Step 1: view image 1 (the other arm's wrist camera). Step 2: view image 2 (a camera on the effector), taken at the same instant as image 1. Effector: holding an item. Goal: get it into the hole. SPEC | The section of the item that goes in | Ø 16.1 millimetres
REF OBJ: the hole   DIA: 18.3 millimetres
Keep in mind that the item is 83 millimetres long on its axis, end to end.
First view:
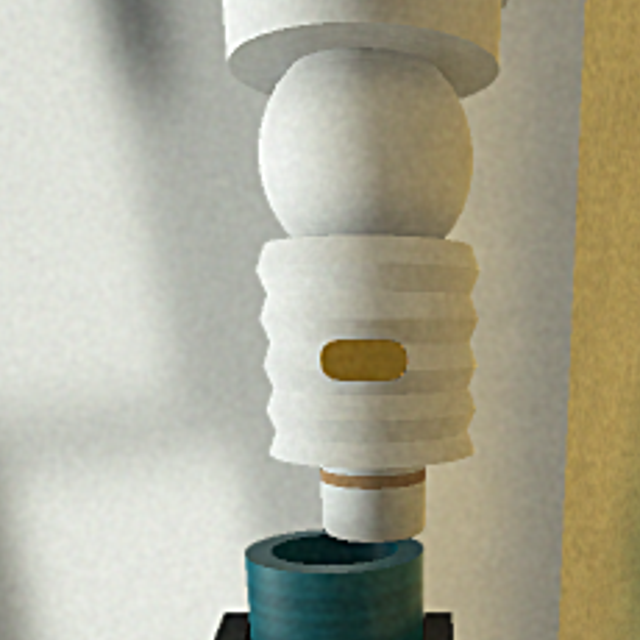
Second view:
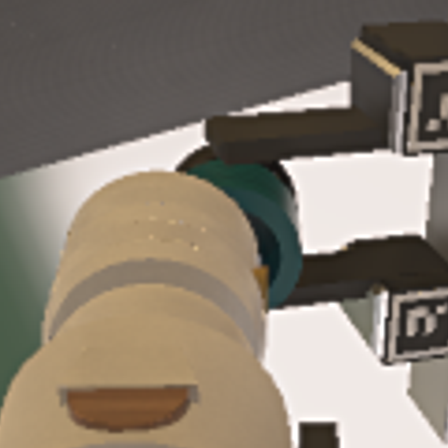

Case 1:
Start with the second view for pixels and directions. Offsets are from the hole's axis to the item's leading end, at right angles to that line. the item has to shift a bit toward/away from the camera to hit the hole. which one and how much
away, 3.7 mm

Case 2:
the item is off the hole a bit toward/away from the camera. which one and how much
toward, 3.7 mm

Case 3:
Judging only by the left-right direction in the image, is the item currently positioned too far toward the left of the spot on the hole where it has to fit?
Yes

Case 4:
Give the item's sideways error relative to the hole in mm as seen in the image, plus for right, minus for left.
-11.3 mm

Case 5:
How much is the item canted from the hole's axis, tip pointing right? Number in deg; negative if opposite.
-2

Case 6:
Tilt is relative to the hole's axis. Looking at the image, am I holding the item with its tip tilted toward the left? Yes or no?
Yes
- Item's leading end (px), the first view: (374, 528)
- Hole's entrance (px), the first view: (335, 548)
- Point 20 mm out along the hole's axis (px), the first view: (329, 404)
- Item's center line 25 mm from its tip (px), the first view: (371, 361)
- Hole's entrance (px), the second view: (228, 258)
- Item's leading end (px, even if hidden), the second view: (164, 231)
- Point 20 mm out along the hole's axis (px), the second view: (225, 314)
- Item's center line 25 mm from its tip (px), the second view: (159, 301)
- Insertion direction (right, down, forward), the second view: [-0.01, -0.57, 0.82]
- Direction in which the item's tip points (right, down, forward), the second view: [-0.05, -0.57, 0.82]
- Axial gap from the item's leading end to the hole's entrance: 0.5 mm
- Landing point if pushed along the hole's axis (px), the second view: (165, 230)
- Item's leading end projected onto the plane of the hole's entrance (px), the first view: (374, 531)

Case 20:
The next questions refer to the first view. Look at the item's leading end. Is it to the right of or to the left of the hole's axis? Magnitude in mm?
6.0 mm right

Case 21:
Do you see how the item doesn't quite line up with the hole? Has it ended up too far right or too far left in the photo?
It's ended up too far right.
